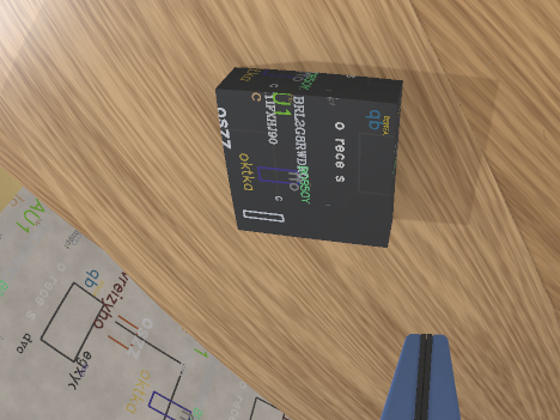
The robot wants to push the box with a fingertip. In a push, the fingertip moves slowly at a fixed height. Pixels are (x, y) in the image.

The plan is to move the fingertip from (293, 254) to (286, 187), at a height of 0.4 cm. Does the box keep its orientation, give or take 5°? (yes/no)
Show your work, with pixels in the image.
In the image, it goes mostly up.
The center of mass is at (311, 160). Projected to the push's height, it's at (315, 151).
The push's line passes left of the center of mass.
Pushing up, left of the center of mass, turns it clockwise.
Answer: no
